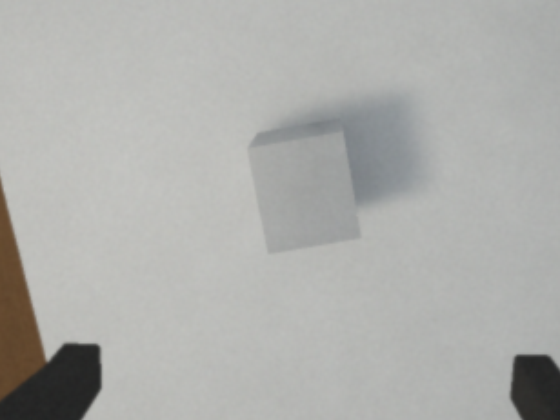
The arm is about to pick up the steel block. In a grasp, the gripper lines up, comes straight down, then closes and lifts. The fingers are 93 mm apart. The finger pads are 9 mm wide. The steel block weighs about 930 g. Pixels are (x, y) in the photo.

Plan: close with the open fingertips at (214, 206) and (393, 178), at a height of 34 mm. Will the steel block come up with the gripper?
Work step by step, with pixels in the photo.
Way in: clear.
The fingers overlap it by 12 mm from their tips.
Width at the pads: 47 mm
Once gripped, the pads press on it head-on.
Weight: about 930 g
Center of mass: (306, 182), 2 mm horizontally from the middle of where it's gripped
The pads can hold that.
Answer: Yes
